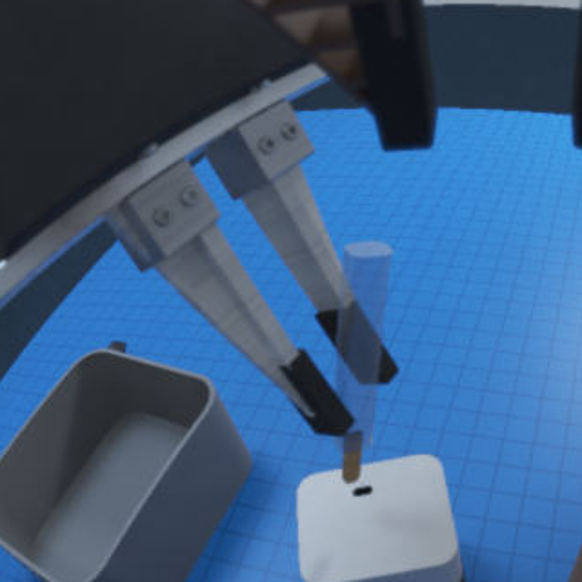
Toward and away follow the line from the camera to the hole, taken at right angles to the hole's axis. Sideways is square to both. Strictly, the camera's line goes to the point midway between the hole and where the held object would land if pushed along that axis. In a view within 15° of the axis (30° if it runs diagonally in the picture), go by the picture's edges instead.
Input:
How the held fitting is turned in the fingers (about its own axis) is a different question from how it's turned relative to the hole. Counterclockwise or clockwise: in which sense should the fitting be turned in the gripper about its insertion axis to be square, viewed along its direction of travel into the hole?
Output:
Counterclockwise
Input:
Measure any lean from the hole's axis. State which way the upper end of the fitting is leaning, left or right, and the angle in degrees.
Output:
Right, 16 degrees
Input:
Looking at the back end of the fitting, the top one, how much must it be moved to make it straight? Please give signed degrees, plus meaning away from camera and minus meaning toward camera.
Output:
-5°
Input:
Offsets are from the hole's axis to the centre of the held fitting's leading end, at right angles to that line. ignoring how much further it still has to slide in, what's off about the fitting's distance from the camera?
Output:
it's too close
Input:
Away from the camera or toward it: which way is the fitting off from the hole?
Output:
toward
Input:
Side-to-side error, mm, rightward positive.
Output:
-2.5 mm
